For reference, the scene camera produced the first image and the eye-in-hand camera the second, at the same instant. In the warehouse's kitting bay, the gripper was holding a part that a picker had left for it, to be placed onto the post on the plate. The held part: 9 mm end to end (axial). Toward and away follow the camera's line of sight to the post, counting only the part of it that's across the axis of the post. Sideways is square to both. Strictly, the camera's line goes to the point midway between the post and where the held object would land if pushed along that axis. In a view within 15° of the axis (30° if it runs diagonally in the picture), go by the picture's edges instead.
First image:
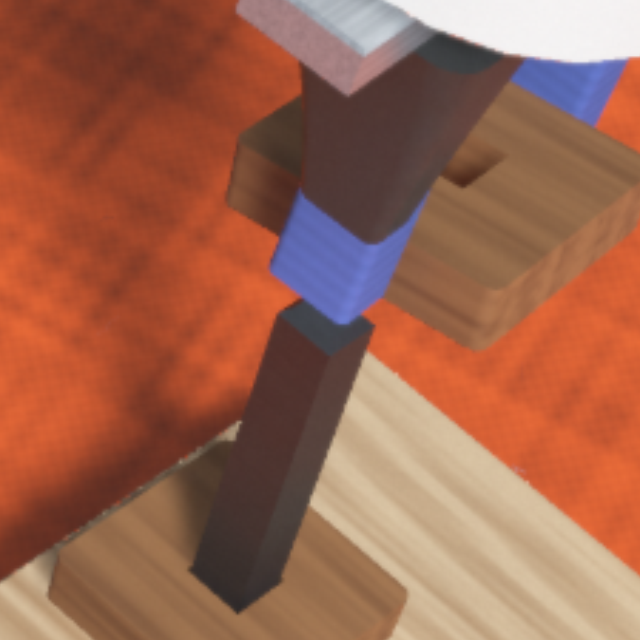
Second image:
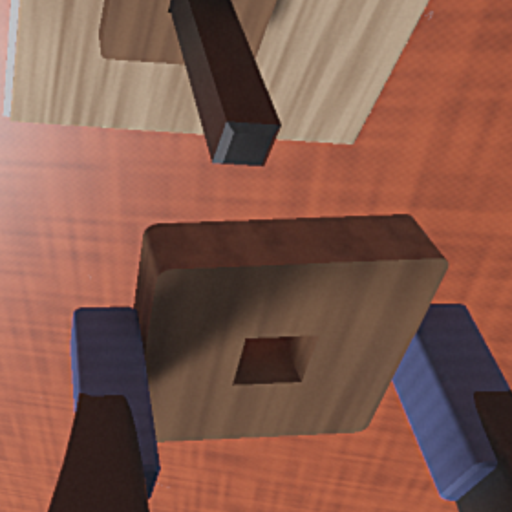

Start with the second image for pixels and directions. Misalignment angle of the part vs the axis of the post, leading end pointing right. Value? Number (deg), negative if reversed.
-6.0
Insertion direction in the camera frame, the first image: [-0.24, 0.60, 0.76]
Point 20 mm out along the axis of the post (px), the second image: (276, 235)
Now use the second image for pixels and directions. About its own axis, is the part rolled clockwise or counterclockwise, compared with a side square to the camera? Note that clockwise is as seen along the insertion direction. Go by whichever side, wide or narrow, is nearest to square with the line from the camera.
Clockwise
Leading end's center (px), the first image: (433, 214)
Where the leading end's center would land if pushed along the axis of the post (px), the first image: (376, 365)
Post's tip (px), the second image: (247, 149)
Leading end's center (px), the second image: (254, 312)
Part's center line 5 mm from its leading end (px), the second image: (264, 337)
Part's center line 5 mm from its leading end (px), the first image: (442, 181)
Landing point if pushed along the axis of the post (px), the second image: (220, 191)
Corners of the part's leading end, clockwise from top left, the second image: (143, 222), (417, 212), (341, 384), (121, 394)
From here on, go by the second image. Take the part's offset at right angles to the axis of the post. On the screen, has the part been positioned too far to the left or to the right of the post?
It has been positioned too far to the left.
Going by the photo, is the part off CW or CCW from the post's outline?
It's off 4.6° CCW.
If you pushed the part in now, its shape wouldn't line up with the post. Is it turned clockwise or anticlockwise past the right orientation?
It's turned anticlockwise past it.
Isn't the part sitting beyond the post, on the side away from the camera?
Yes
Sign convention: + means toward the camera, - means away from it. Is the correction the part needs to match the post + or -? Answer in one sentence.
The correction is +.
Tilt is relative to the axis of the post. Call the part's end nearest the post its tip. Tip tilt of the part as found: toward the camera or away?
As found, the tip is tilted 4.5° away from the camera.
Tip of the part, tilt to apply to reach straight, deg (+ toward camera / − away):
4.5°
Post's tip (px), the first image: (329, 312)
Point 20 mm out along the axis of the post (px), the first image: (368, 202)
